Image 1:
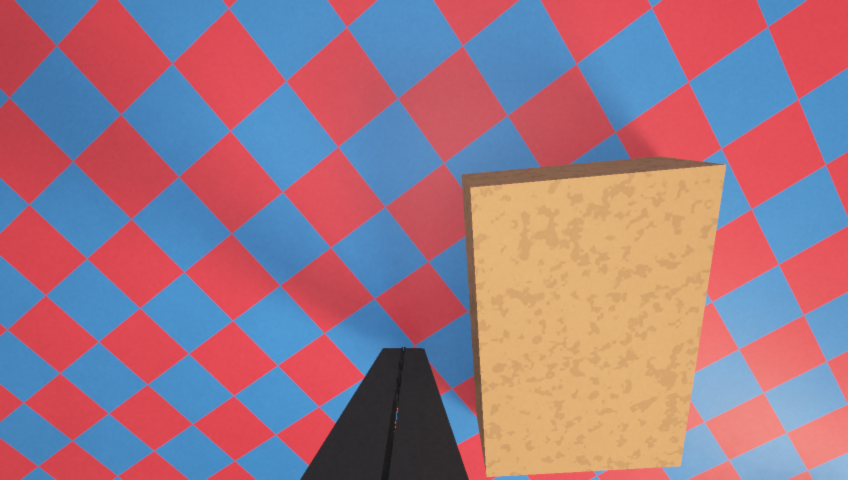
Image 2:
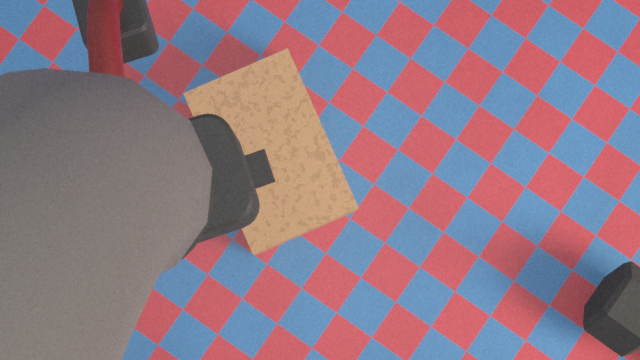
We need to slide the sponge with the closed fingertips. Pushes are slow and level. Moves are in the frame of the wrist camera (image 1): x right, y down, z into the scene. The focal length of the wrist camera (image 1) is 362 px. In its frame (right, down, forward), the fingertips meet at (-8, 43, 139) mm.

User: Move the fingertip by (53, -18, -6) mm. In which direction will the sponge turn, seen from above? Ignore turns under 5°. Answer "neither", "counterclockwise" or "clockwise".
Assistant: neither
